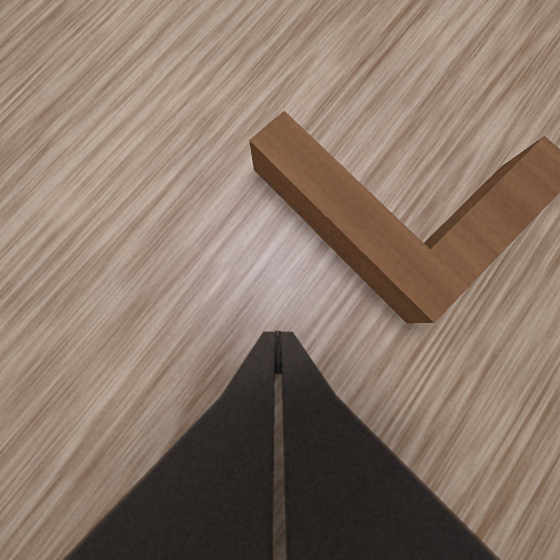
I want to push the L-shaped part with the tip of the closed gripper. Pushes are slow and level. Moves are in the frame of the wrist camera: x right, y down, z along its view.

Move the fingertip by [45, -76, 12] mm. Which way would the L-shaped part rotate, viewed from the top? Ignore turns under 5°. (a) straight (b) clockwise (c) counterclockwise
b

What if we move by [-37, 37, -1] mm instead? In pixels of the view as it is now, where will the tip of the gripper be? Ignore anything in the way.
[197, 417]

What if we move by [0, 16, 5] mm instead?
[278, 366]
